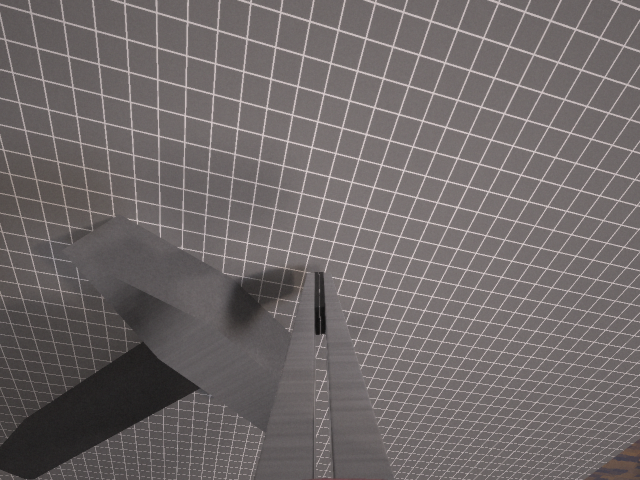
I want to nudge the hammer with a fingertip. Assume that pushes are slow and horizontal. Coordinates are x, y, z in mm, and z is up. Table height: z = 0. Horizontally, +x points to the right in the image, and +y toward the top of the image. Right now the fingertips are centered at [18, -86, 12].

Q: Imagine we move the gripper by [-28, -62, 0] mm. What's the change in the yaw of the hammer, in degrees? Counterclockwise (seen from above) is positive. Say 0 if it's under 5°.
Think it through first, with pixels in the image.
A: The push goes from [319, 285] to [264, 385].
In the image, it goes mostly down.
The center of mass is at [217, 347]. Projected to the push's height, it's at [219, 343].
The push's line passes right of the center of mass.
Pushing down, right of the center of mass, turns it clockwise.
Answer: -31
